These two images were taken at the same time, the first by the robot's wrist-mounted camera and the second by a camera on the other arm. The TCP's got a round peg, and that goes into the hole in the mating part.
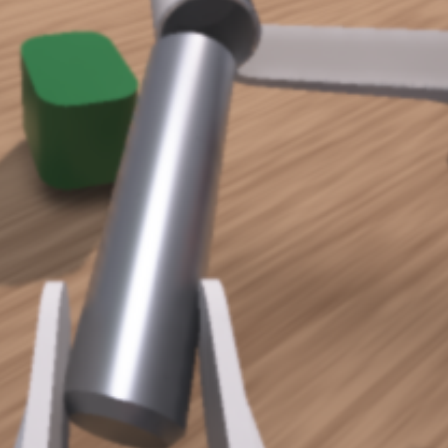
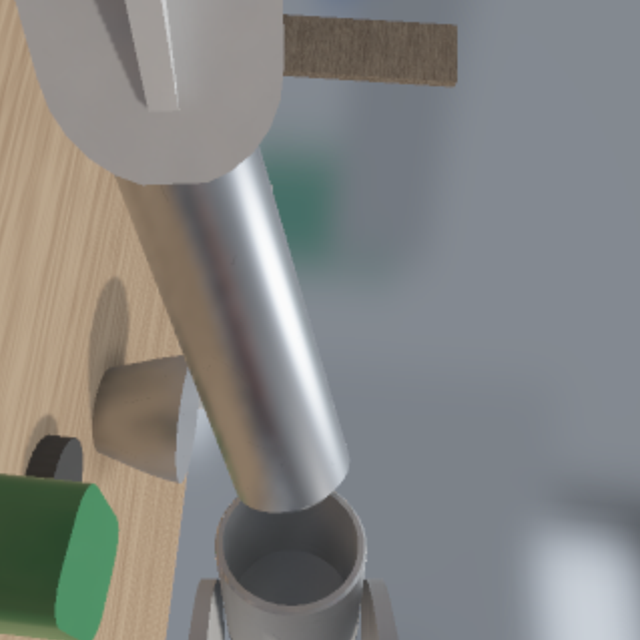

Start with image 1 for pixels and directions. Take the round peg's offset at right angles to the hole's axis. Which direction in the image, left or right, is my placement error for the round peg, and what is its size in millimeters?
Left, 4.0 mm
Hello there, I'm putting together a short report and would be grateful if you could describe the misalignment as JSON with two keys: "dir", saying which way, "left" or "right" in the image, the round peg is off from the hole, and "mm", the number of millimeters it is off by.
{"dir": "left", "mm": 4.0}
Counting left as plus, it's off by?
4.0 mm
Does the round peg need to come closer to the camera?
No.
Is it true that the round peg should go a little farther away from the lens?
Yes
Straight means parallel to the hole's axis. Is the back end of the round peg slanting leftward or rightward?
It slants leftward.
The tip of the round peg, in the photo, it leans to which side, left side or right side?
right
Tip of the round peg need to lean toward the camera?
No
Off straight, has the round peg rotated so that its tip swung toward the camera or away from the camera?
Toward the camera
